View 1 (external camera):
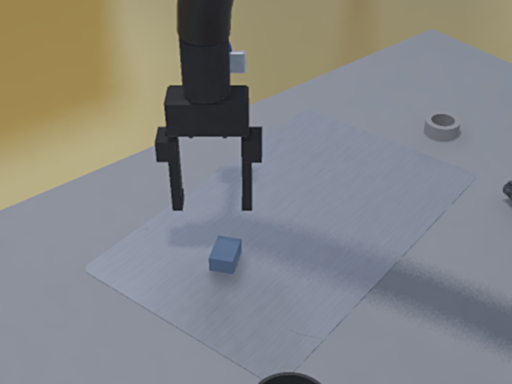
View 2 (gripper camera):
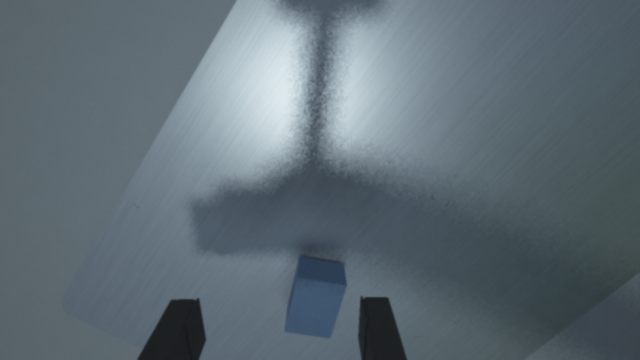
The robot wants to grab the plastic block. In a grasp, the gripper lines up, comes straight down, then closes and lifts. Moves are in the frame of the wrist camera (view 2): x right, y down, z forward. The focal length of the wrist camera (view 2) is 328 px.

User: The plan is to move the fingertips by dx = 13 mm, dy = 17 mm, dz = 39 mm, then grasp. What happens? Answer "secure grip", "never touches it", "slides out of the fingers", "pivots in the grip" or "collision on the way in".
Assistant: never touches it

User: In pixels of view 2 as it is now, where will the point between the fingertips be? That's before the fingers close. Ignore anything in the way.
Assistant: [315, 318]
